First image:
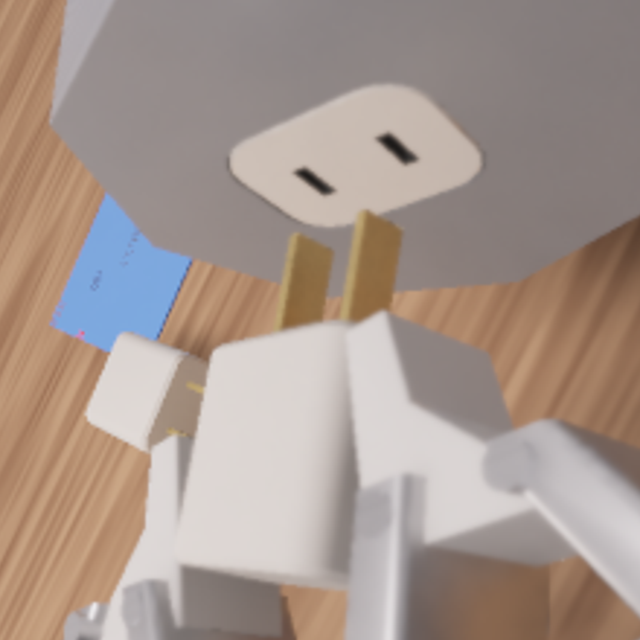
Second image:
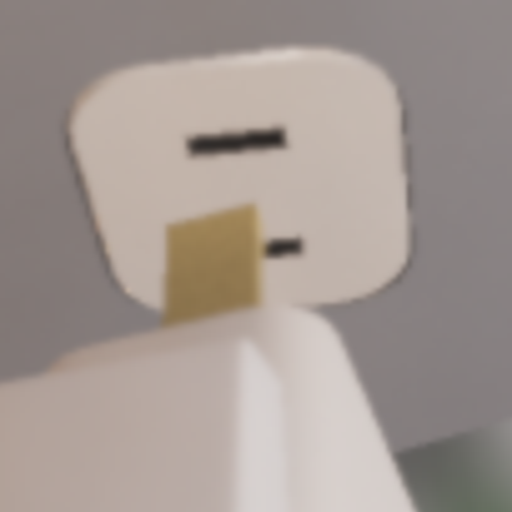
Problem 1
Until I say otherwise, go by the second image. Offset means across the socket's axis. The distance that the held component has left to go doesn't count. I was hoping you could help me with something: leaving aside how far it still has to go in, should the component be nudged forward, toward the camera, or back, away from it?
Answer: back
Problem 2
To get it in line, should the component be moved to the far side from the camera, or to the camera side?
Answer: To the far side from the camera, 1.3 mm.
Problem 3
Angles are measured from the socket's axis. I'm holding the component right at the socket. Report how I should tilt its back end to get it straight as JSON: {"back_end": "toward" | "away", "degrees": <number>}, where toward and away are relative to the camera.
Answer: {"back_end": "away", "degrees": 9}
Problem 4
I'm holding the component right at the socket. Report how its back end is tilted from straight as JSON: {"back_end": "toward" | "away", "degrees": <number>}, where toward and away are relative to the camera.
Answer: {"back_end": "toward", "degrees": 9}
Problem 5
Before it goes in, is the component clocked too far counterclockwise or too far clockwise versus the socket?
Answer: counterclockwise
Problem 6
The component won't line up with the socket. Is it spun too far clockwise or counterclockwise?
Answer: It's spun 12° too far counterclockwise.
